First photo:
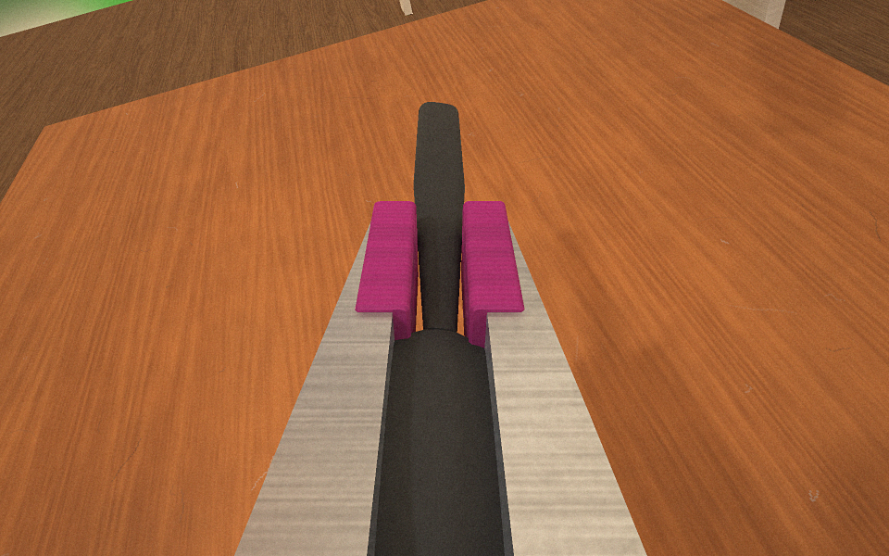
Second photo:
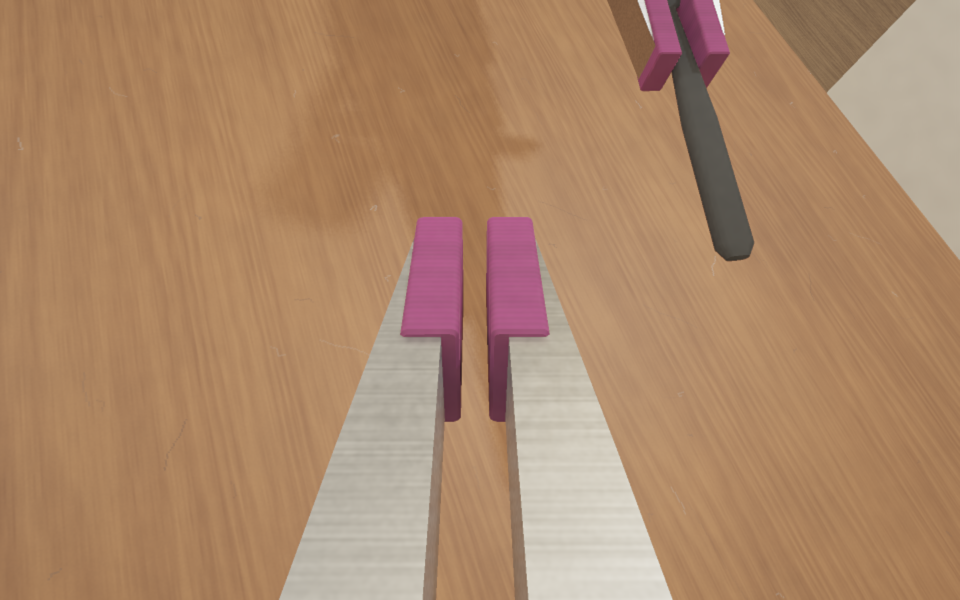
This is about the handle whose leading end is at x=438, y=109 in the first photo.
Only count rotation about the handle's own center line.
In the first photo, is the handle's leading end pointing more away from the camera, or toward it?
Away

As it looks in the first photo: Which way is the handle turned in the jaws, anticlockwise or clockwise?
Clockwise
